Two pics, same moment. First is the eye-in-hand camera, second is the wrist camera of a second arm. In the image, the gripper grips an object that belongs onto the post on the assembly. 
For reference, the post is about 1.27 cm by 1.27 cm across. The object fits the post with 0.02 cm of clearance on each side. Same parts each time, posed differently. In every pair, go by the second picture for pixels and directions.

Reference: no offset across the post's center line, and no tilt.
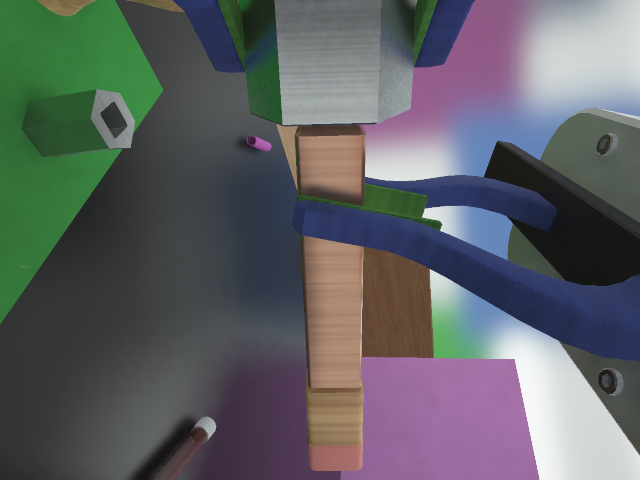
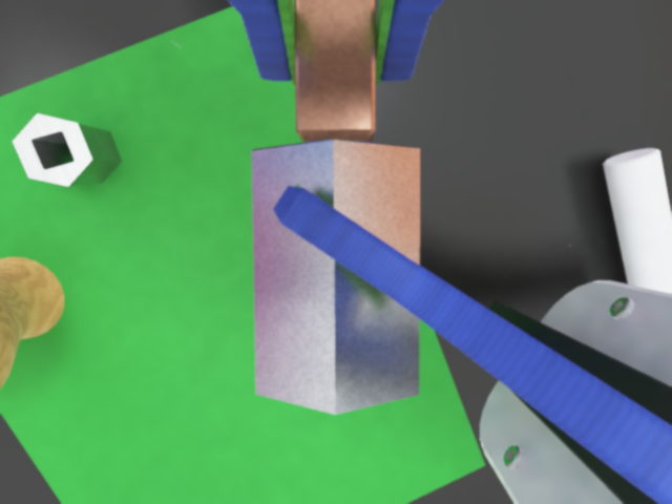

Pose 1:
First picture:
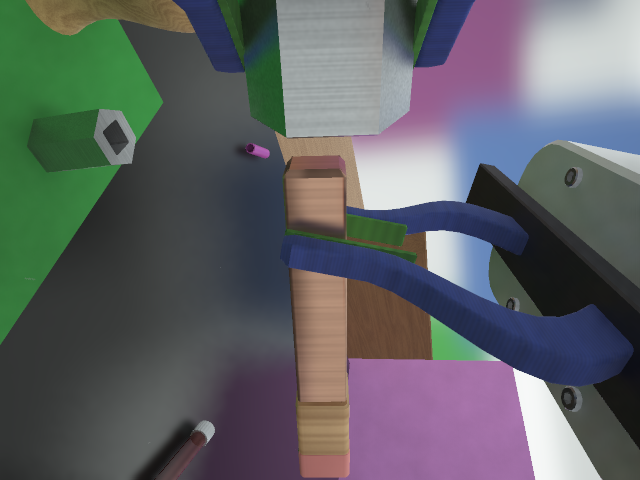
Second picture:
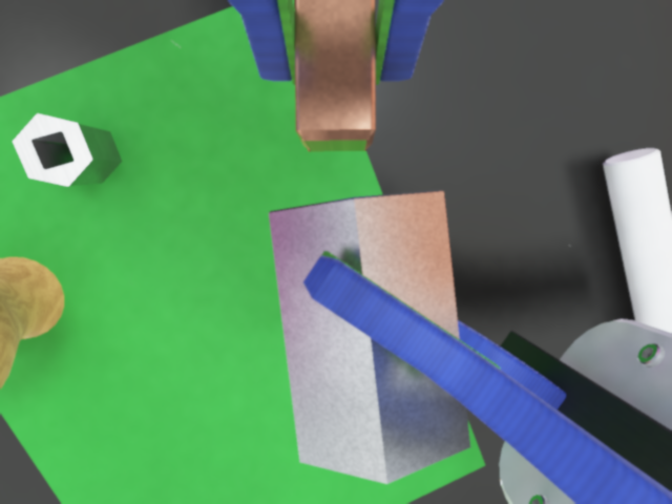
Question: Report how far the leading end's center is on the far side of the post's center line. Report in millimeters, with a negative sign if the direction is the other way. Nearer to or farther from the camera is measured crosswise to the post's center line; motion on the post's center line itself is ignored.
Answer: -3

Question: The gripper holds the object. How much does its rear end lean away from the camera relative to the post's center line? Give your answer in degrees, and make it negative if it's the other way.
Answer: 0

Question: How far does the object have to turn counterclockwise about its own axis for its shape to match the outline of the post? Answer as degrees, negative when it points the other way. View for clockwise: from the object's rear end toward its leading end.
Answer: -1
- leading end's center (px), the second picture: (355,203)
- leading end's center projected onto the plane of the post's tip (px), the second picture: (355,142)

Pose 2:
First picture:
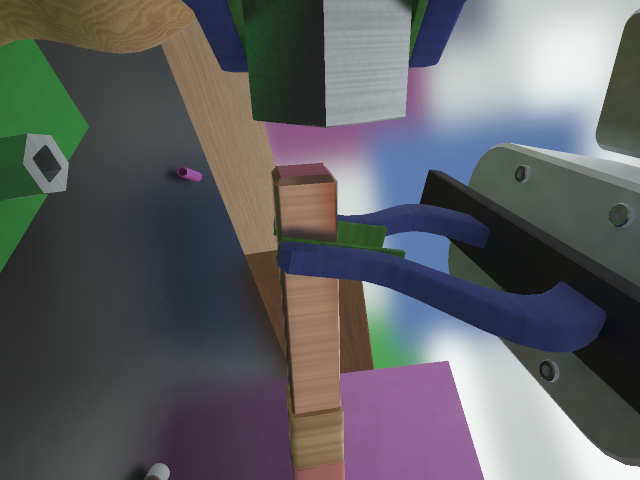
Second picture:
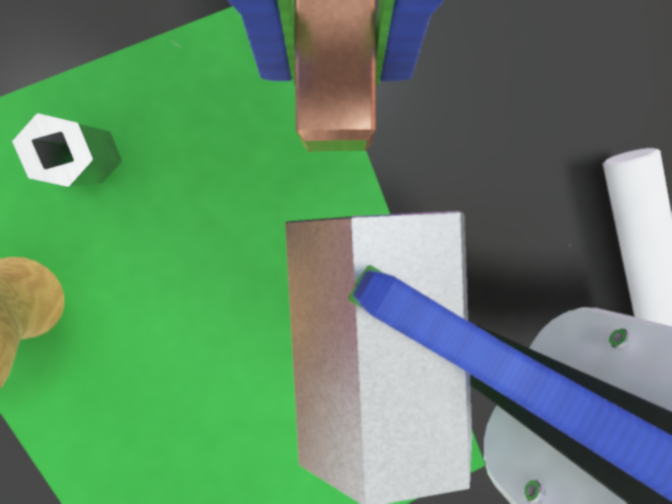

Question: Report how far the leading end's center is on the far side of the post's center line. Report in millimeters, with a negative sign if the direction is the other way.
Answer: -5

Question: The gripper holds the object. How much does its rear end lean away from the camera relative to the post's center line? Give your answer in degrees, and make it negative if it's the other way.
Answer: 0

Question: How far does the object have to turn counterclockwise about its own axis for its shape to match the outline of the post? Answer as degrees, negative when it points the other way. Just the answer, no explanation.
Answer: -17
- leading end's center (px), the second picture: (378,216)
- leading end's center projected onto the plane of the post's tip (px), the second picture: (378,139)

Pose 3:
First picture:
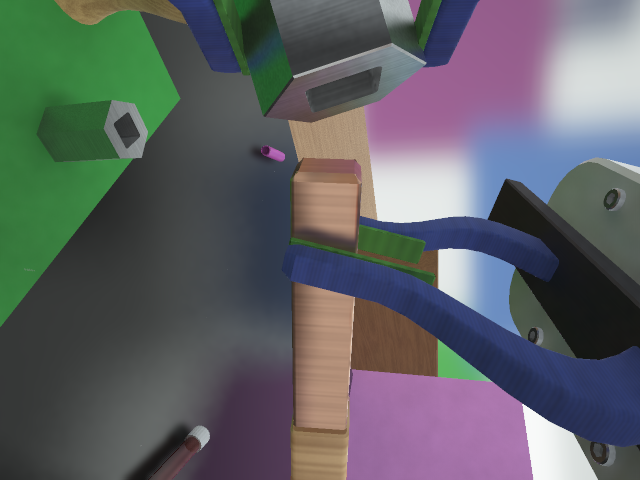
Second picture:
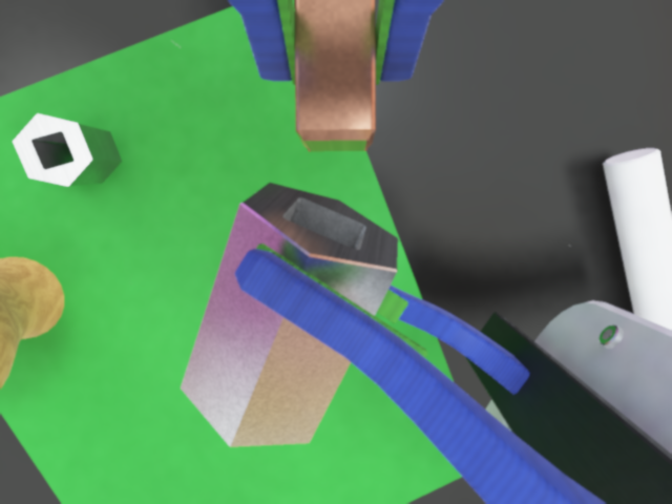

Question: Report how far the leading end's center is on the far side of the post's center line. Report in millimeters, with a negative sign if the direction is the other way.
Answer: -2

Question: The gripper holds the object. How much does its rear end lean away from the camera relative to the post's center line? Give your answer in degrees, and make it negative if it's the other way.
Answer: +22

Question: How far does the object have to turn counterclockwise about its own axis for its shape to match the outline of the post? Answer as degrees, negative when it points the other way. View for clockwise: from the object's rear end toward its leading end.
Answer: -3
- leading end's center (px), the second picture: (327,221)
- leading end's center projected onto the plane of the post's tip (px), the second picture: (326,143)
